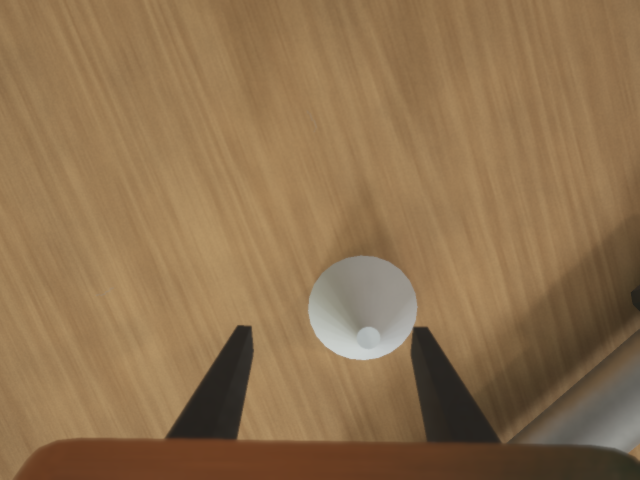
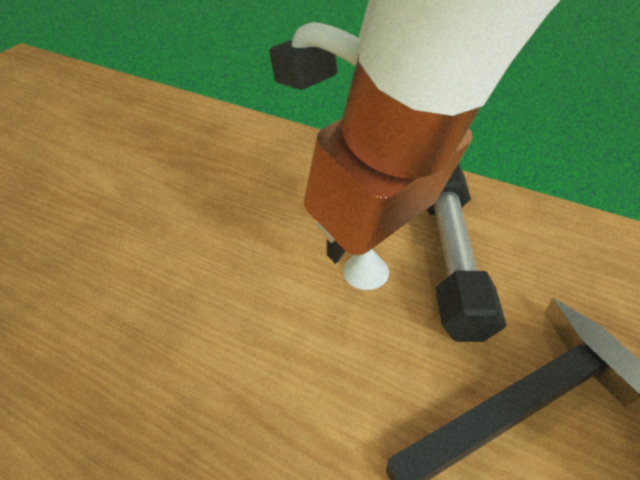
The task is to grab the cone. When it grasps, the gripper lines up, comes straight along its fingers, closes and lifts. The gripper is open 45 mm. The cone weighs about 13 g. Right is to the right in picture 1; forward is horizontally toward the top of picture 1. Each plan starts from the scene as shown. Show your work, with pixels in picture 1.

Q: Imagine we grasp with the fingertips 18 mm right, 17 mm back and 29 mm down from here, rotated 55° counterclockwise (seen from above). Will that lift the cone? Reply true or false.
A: Open fingertips: (345, 401) and (421, 302)
Their height above the table: 12 mm
Way in: clear.
The fingers overlap it by 6 mm from their tips.
They meet a corner or a slope.
That's too steep for friction to hold.
Answer: false

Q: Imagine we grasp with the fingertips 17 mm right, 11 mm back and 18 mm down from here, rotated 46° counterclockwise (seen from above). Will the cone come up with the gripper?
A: Open fingertips: (335, 395) and (433, 302)
Their height above the table: 23 mm
Way in: clear.
The fingers overlap it by 3 mm from their tips.
They meet a corner or a slope.
That's too steep for friction to hold.
Answer: No
